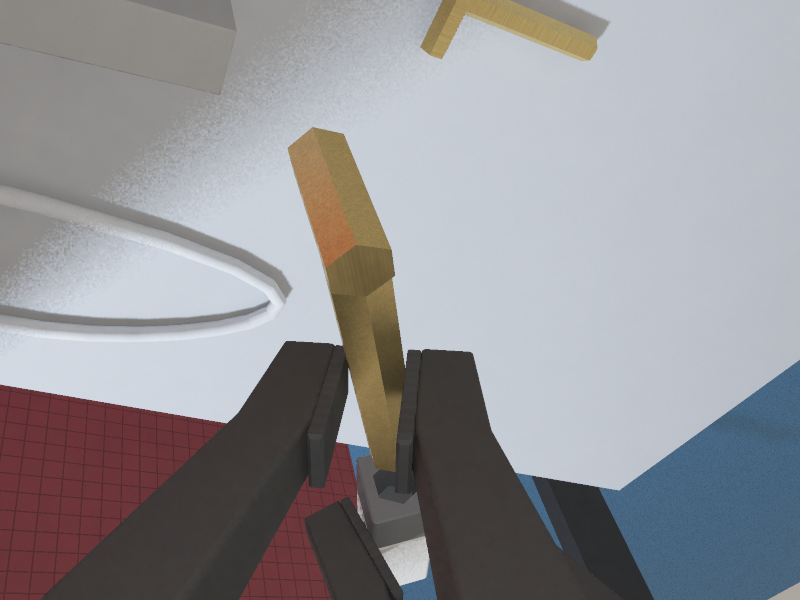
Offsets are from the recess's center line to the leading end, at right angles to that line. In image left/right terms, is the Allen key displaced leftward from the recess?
Yes
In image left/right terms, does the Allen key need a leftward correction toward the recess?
No
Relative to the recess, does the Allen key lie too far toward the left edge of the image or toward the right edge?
It lies too far toward the left edge.
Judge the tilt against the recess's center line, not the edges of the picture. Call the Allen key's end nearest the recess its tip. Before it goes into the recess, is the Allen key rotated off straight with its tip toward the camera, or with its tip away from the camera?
It's rotated with its tip away from the camera.
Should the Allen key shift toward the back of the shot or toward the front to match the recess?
Toward the back
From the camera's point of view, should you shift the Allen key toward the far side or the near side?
The far side
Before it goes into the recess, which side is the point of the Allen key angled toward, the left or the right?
It's angled toward the right.
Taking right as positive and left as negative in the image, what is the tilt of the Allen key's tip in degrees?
7°
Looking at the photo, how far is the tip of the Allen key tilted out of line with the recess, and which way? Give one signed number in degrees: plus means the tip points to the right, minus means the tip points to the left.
7°
